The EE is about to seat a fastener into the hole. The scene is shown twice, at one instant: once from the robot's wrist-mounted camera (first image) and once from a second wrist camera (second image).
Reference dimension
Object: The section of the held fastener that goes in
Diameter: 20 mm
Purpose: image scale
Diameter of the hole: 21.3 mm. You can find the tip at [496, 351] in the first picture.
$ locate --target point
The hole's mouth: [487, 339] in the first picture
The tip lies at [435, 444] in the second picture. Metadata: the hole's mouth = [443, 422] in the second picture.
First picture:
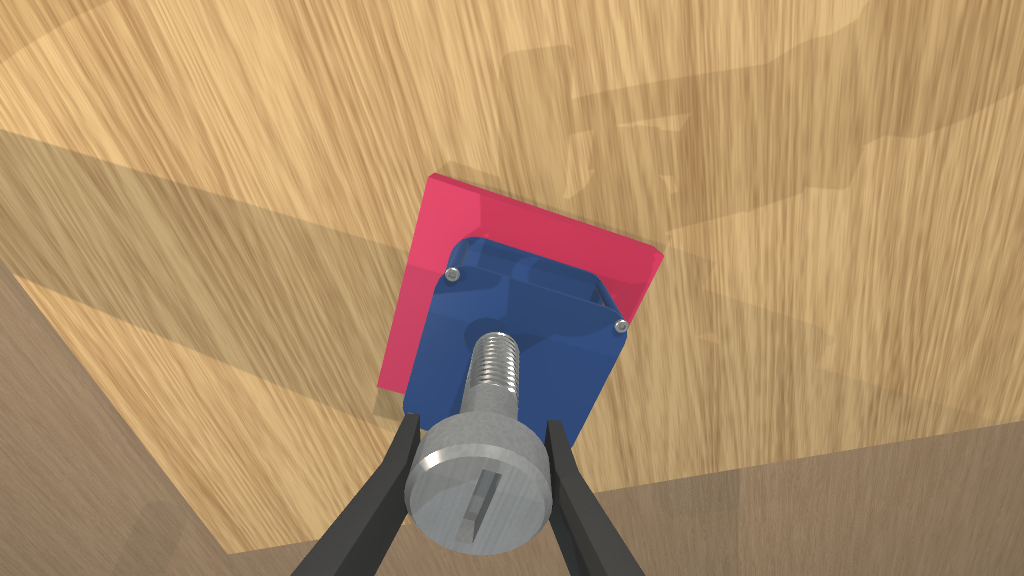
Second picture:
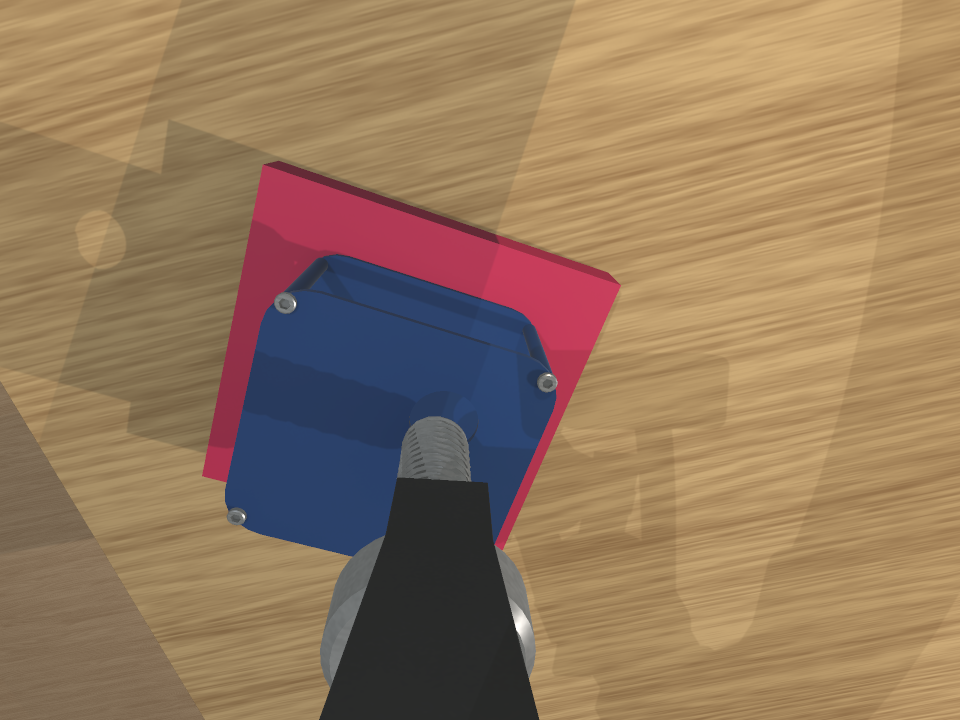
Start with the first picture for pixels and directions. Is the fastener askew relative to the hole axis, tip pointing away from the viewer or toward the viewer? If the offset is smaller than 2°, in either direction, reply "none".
none
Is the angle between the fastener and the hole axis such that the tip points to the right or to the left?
right
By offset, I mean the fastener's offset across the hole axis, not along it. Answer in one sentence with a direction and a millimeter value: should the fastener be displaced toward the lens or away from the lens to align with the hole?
It should be displaced 2.1 mm toward the lens.
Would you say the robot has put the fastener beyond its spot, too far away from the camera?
Yes
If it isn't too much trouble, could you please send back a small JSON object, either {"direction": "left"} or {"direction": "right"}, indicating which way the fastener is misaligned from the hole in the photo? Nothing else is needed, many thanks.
{"direction": "right"}
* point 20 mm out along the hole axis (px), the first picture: [484, 364]
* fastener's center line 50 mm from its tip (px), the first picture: [486, 431]
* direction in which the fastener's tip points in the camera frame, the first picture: [0.04, -0.37, 0.93]
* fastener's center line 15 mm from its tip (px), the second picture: [434, 471]
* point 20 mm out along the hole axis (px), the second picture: [442, 457]
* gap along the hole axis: 6.0 mm
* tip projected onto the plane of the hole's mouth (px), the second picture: [435, 434]
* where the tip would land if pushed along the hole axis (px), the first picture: [497, 343]
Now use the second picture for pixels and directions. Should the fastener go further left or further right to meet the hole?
right
